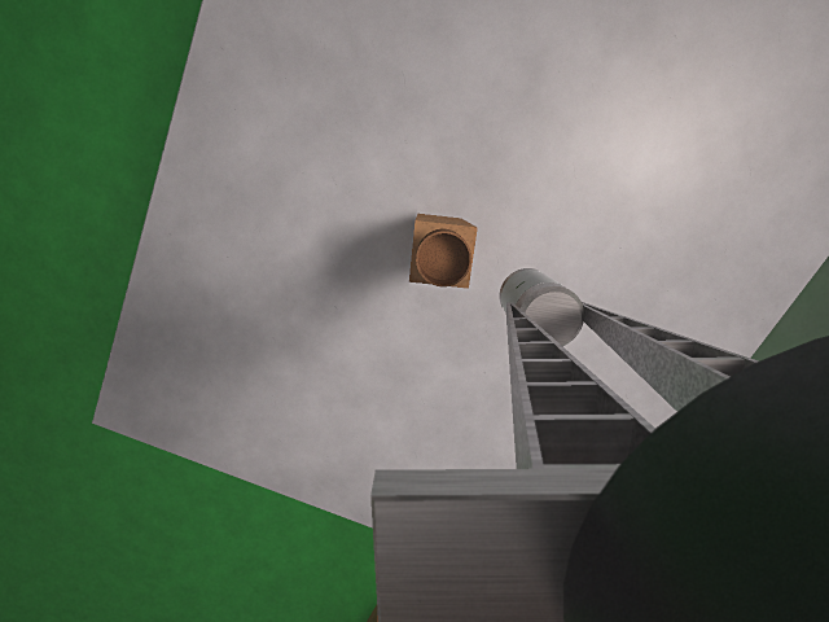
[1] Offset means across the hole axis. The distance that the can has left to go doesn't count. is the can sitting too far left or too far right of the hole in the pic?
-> too far right
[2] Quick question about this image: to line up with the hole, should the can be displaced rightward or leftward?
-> It should be displaced leftward.
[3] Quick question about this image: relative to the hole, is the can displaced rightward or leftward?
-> It's displaced rightward.
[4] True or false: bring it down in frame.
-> False
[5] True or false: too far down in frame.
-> True
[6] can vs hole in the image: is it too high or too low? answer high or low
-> low
